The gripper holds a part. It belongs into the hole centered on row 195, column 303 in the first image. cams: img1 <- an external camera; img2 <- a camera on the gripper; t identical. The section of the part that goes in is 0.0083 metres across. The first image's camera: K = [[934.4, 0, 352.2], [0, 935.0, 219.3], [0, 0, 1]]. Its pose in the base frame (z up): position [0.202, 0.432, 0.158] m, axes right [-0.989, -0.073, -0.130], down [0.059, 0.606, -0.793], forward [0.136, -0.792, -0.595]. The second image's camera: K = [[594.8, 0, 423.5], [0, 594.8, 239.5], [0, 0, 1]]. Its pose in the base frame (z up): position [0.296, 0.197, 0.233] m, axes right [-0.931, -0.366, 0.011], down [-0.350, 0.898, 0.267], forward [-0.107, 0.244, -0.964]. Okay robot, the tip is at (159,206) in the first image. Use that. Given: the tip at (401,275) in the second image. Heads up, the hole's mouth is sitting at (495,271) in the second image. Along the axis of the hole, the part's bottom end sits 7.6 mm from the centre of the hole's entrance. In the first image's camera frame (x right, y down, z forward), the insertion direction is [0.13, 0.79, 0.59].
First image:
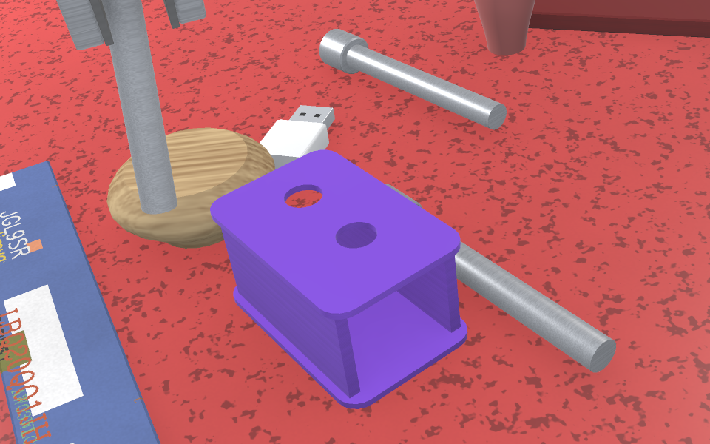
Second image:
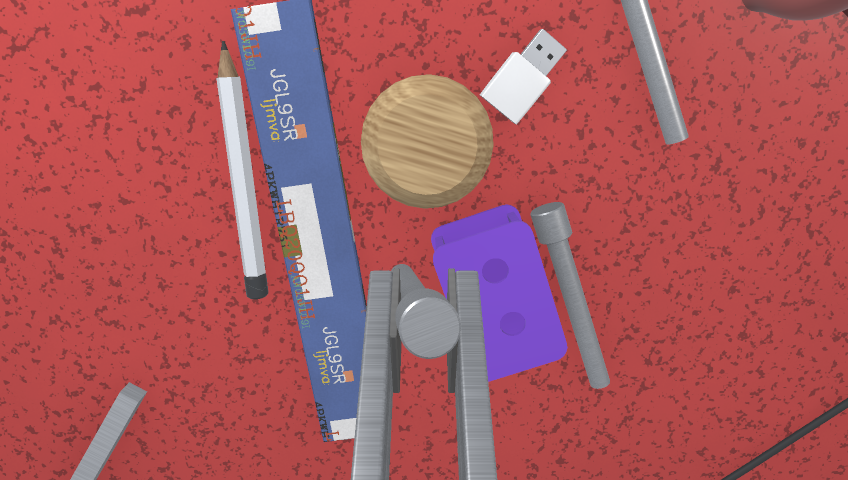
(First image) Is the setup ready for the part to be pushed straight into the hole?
Not yet. Tilt the part's tail end 5° to the left and 11° nearer to the camera, pivoting on its tip. Move the part 33.5 mm to the right and 1.0 mm further from the camera. Then slide it straight in.
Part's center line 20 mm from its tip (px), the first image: (144,125)
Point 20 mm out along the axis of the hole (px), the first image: (289,125)
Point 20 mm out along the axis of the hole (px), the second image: (503,290)
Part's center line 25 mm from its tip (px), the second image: (408,287)
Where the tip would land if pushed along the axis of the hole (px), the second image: (402,268)
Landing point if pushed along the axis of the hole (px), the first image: (167,232)
